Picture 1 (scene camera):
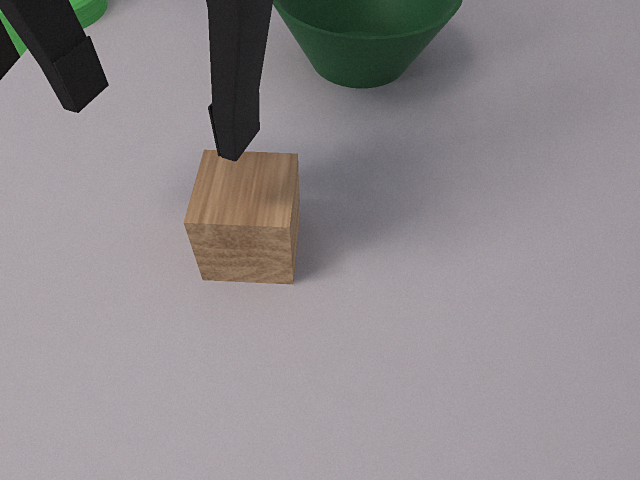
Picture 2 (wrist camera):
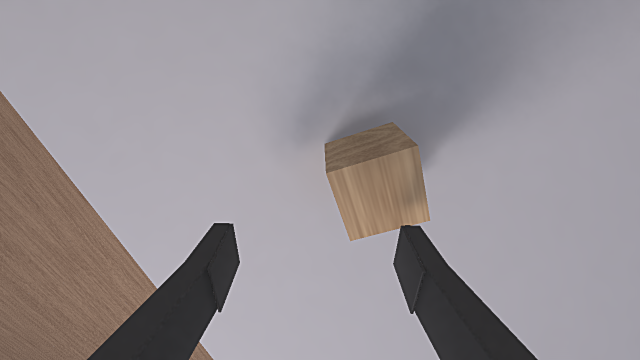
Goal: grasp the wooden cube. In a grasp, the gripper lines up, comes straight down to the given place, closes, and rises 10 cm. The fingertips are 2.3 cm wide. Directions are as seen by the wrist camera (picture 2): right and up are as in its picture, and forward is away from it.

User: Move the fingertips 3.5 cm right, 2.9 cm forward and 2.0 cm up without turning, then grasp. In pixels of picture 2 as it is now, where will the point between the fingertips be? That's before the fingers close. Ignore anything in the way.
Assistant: (377, 196)

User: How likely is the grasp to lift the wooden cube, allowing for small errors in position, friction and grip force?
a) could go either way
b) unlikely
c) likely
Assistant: a

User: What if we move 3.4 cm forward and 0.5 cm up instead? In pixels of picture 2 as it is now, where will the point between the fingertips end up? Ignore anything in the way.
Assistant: (317, 221)

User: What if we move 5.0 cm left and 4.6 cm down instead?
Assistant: (209, 344)

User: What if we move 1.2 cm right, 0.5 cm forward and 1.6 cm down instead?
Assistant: (341, 274)

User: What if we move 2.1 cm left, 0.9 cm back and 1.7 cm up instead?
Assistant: (268, 209)
